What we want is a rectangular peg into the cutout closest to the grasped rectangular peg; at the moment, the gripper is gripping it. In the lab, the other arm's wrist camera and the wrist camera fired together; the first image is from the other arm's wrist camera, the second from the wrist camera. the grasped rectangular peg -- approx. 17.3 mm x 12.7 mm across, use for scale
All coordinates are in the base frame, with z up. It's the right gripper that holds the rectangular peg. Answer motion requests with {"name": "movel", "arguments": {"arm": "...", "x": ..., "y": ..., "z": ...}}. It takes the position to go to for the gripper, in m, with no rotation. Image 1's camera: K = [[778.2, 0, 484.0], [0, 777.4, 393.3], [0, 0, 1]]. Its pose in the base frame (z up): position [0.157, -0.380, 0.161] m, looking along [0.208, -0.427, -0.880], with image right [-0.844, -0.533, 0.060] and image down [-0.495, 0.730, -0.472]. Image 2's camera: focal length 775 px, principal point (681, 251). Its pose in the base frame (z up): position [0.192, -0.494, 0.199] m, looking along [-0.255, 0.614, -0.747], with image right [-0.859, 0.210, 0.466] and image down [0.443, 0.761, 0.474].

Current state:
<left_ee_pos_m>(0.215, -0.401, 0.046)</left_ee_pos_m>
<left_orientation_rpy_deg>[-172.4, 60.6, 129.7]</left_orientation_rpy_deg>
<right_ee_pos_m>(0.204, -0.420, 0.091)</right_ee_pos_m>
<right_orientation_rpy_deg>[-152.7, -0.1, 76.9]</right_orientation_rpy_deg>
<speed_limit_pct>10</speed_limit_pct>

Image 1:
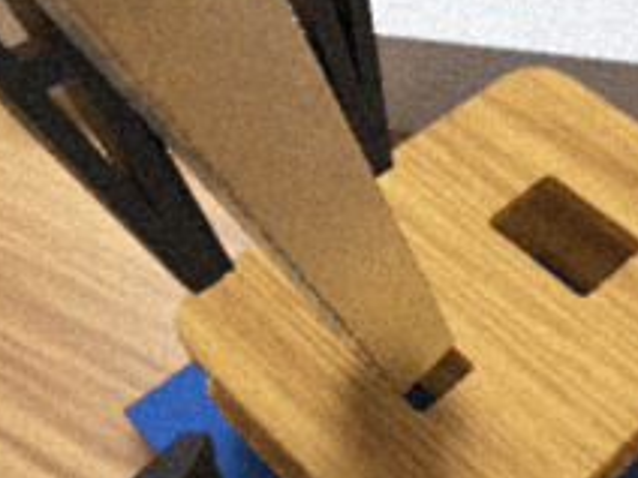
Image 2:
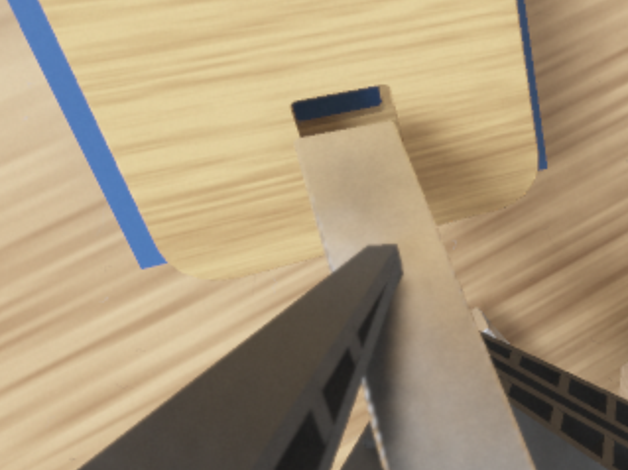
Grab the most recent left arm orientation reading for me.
[-172.4, 60.6, 129.7]
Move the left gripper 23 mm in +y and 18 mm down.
{"name": "movel", "arguments": {"arm": "left", "x": 0.215, "y": -0.378, "z": 0.028}}
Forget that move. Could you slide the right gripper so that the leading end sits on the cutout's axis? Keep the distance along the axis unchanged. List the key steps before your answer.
Now at (0.204, -0.420, 0.091)
Move by (-0.002, -0.002, 0.000)
x: 0.204 - 0.002 = 0.202
y: -0.420 - 0.002 = -0.422
z: 0.091 + 0.000 = 0.091
Final answer: {"name": "movel", "arguments": {"arm": "right", "x": 0.202, "y": -0.422, "z": 0.091}}
